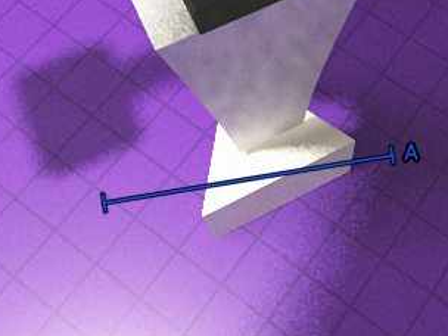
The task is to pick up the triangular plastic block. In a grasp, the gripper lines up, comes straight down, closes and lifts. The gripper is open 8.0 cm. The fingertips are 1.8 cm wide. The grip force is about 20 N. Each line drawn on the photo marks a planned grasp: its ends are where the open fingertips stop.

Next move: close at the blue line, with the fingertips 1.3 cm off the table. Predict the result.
It's held firmly, and lifts cleanly.
